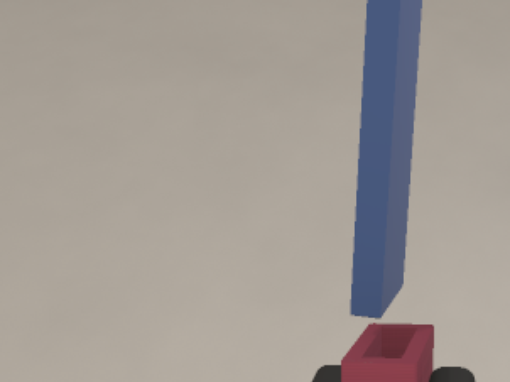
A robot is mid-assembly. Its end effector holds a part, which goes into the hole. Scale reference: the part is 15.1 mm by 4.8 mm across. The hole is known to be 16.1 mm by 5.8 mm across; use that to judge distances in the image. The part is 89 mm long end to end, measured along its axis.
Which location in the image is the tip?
[377, 300]
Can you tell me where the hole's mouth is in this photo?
[391, 341]
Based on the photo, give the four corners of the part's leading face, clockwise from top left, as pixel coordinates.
[375, 283], [403, 286], [380, 319], [349, 315]
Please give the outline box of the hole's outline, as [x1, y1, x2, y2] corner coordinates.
[361, 327, 417, 358]
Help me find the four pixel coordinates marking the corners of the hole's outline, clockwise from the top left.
[382, 327], [417, 328], [401, 358], [361, 357]
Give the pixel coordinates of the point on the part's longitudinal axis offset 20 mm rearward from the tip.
[385, 180]
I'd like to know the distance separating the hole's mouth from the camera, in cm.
12.7 cm
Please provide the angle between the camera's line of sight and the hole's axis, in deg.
73.9 degrees
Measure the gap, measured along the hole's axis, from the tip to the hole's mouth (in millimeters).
5 mm
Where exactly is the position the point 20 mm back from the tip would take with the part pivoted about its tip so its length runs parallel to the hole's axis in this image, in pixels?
[378, 177]
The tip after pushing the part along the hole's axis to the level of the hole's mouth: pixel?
[377, 328]
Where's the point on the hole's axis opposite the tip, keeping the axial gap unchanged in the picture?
[391, 312]
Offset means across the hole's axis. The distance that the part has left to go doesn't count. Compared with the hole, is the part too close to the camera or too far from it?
Too far
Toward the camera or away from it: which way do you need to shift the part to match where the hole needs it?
Toward
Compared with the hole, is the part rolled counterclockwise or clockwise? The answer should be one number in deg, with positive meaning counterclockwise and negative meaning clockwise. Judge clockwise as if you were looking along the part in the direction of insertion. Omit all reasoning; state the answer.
-3.7
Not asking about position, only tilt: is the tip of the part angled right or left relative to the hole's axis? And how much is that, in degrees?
Left, 2.9 degrees
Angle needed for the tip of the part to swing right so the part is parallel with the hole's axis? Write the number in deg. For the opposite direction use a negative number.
+2.9
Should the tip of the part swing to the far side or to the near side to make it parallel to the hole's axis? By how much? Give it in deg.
Near side, 7.8 degrees
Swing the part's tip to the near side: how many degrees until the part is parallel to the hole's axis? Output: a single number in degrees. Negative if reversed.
+7.8
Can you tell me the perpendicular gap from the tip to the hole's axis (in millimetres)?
8 mm
